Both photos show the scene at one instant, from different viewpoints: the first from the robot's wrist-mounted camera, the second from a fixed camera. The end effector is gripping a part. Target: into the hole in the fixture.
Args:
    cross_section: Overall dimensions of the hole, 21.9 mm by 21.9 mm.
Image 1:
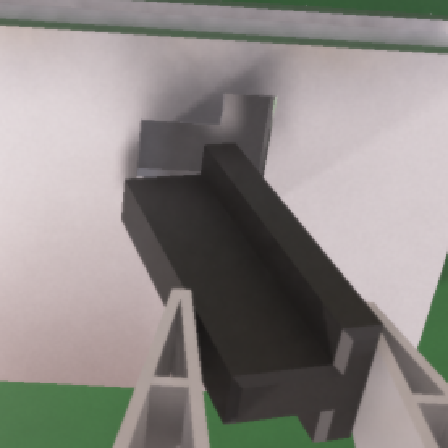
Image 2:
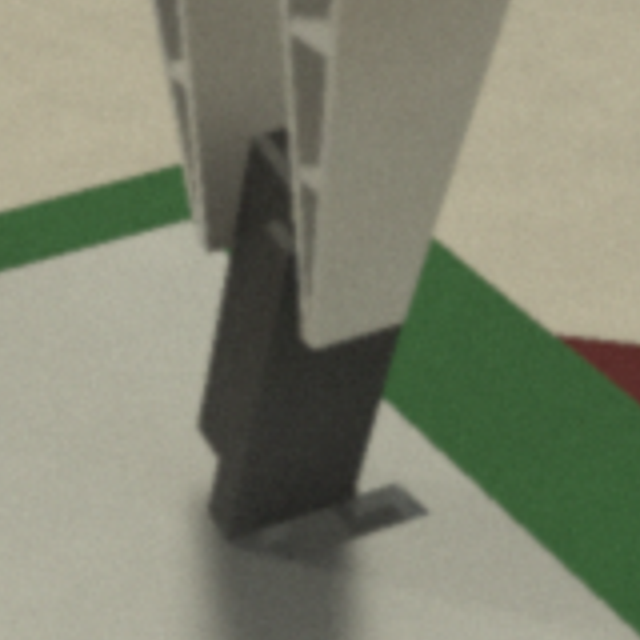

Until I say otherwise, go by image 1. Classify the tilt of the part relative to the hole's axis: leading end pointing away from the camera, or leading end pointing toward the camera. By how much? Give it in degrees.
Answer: 4.7 degrees toward
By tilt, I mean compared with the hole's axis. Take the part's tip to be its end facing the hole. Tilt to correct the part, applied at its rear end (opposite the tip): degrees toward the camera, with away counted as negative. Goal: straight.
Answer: 4.7°
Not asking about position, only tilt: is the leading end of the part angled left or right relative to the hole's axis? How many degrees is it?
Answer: 13.8 degrees left
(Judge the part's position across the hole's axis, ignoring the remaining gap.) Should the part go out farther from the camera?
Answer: No
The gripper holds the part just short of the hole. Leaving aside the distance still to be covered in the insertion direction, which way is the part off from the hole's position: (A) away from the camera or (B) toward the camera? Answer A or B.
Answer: A
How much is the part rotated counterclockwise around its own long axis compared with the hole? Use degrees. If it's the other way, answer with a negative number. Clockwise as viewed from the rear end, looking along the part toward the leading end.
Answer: 0.0
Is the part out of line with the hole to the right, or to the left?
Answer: left
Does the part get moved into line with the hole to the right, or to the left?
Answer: right
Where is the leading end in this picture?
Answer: [174, 192]
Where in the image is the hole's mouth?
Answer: [202, 153]
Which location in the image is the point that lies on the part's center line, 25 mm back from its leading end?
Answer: [223, 271]
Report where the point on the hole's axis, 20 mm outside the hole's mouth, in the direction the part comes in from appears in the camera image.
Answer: [213, 208]
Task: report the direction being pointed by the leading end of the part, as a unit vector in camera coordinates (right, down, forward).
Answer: [-0.25, -0.55, 0.80]
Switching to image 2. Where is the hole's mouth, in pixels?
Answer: [314, 493]
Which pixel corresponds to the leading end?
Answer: [255, 474]
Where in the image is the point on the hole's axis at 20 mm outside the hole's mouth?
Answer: [322, 367]
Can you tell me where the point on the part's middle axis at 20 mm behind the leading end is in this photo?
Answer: [277, 372]
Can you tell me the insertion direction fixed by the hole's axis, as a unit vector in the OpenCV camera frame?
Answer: [0.04, 0.76, 0.65]
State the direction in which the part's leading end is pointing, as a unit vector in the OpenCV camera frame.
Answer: [-0.05, 0.58, 0.81]
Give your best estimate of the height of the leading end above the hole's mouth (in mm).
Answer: 2.5
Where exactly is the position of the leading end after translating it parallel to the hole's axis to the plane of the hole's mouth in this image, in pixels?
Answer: [254, 489]
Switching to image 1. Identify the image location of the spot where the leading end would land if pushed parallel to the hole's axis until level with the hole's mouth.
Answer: [173, 186]
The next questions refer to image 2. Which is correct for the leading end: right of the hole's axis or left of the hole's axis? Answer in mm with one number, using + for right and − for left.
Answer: -8.0
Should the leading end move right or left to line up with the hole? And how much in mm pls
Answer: 8.0 mm right
